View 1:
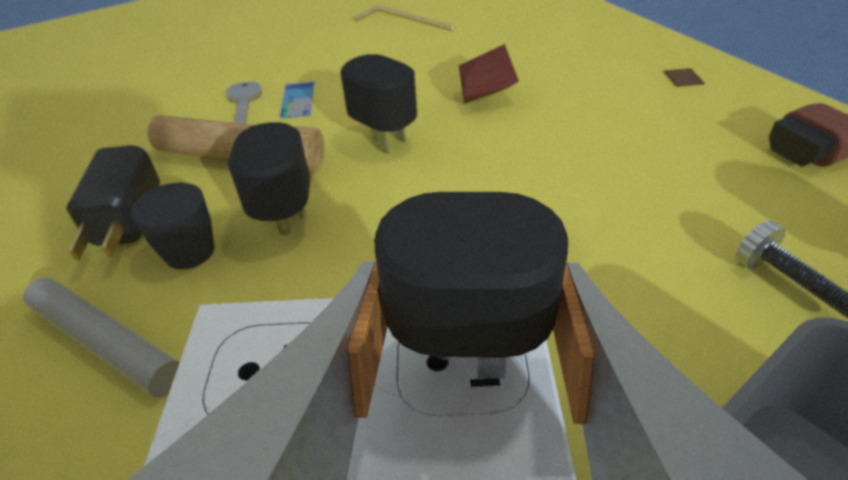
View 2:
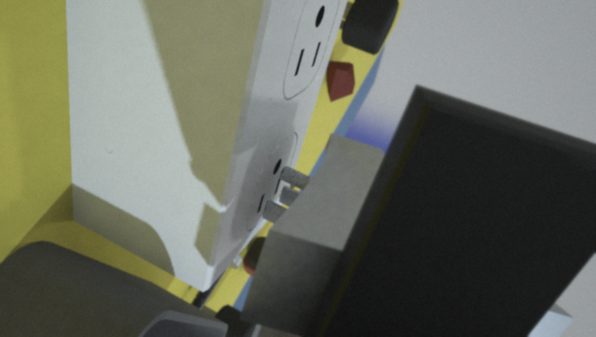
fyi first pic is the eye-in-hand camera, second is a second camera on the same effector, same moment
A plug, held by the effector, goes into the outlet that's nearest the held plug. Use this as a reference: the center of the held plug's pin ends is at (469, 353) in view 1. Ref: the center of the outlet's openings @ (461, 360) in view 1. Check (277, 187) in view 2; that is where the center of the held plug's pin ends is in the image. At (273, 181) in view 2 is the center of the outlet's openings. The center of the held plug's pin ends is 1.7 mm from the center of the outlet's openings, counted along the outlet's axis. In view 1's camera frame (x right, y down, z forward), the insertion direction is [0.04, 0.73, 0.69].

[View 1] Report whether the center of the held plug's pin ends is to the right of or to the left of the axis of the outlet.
Right
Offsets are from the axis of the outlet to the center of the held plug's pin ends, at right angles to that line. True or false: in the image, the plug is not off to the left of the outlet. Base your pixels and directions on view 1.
True
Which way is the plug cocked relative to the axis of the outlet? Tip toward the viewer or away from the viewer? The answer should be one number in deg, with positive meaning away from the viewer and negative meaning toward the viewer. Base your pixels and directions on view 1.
1
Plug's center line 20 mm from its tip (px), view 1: (469, 300)
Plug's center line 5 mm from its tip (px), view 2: (291, 194)
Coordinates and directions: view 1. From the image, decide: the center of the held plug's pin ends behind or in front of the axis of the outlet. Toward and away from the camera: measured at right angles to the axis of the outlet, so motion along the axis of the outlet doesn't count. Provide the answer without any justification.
Behind
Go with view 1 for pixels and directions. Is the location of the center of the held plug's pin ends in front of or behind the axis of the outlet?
Behind
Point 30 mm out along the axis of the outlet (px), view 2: (359, 222)
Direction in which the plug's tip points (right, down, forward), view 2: [-0.89, -0.42, 0.21]
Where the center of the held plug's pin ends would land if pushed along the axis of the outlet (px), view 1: (469, 357)
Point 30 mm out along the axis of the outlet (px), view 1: (460, 276)
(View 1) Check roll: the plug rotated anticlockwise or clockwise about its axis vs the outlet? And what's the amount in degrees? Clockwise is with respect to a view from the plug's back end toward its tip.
Clockwise, 5°
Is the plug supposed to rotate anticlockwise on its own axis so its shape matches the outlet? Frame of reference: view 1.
Yes
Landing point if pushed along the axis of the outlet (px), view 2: (273, 185)
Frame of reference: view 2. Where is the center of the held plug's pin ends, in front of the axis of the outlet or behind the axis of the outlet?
Behind
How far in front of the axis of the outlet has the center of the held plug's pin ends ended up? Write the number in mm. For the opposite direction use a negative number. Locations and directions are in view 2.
-2
